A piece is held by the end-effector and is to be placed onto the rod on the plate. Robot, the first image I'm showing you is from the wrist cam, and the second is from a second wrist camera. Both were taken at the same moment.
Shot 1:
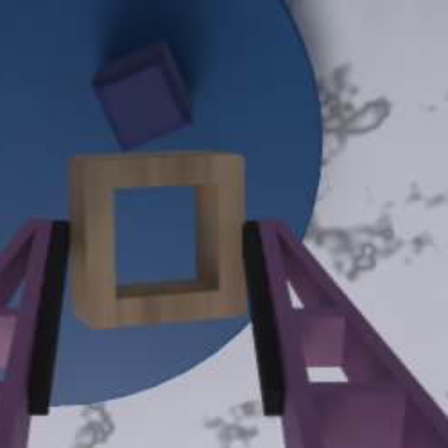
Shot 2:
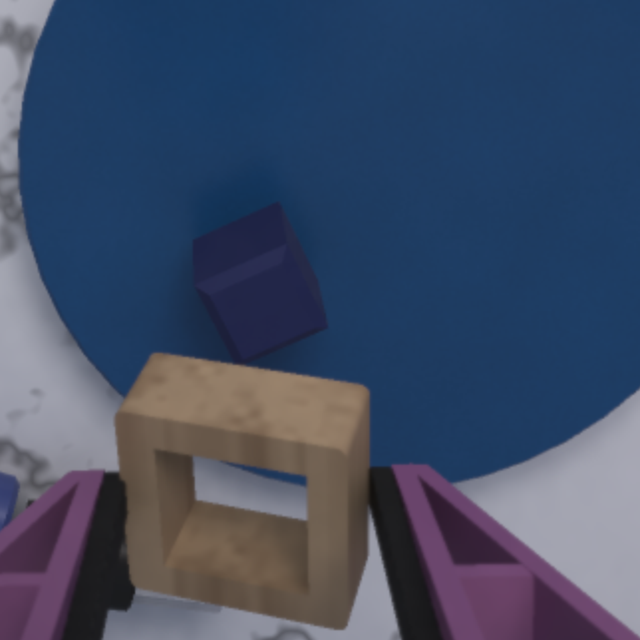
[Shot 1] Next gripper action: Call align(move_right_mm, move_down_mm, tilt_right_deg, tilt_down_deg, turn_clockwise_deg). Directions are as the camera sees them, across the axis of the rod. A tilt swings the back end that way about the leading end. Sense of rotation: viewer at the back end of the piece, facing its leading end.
align(-2.7, -8.3, -20, 9, -24)

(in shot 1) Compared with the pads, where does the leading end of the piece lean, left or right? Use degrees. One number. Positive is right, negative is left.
-18

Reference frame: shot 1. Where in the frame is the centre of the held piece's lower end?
[146, 230]

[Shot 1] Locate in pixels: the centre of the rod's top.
[141, 104]

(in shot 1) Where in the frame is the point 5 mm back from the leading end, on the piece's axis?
[156, 235]

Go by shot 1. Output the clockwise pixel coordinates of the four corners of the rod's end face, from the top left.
[101, 89], [157, 65], [182, 120], [126, 144]

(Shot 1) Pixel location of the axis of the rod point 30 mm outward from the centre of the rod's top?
[133, 142]

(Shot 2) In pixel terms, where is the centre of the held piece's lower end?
[261, 456]

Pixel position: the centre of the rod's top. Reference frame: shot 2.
[262, 311]

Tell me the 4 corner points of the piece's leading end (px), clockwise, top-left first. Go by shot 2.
[149, 349], [370, 384], [369, 560], [164, 520]

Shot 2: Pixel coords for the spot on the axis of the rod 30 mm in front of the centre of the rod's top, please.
[276, 425]

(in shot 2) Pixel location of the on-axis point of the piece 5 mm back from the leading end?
[246, 489]

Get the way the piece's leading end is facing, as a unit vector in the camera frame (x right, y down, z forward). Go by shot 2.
[0.29, -0.45, 0.85]

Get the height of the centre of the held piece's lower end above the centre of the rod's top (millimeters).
50

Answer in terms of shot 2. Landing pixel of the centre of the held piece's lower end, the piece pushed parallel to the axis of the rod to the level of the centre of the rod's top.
[241, 257]

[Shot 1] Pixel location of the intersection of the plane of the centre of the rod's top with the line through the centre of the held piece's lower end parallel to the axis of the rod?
[157, 149]
